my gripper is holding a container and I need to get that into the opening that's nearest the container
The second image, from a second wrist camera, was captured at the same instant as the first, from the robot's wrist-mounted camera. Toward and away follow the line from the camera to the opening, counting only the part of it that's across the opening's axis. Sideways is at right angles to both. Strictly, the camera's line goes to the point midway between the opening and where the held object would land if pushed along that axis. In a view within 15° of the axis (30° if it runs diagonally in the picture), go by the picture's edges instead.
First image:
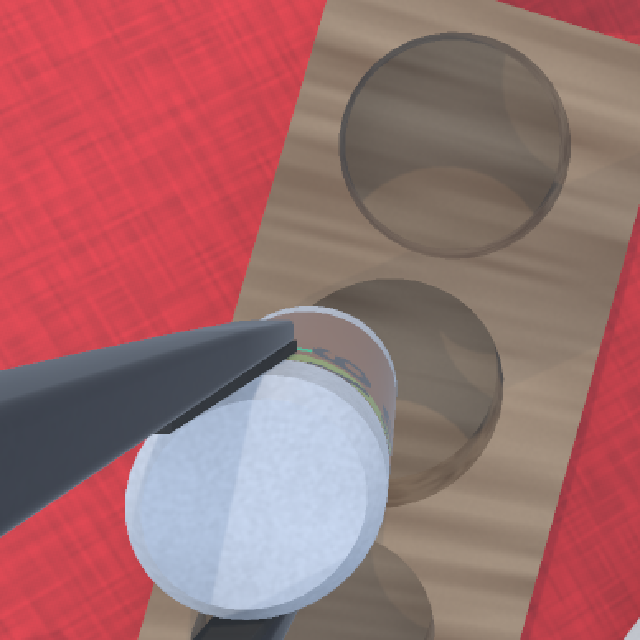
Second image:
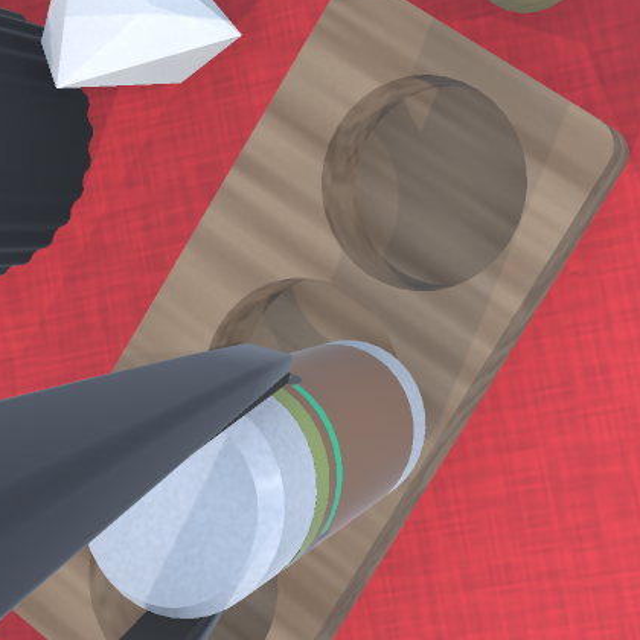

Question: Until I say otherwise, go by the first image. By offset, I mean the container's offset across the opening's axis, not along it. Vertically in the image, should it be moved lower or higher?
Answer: Lower
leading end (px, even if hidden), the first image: [307, 389]
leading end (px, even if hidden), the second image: [354, 418]
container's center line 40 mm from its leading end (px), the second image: [204, 490]
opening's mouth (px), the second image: [299, 384]
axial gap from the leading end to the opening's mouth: 1 mm
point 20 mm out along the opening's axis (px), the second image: [229, 409]
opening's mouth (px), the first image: [387, 393]
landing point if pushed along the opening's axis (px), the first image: [308, 387]
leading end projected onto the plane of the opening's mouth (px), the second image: [358, 416]
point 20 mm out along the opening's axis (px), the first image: [382, 431]

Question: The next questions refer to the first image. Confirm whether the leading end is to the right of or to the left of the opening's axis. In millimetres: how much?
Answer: left, 11 mm

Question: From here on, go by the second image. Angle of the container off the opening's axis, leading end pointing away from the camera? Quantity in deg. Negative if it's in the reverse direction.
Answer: 0
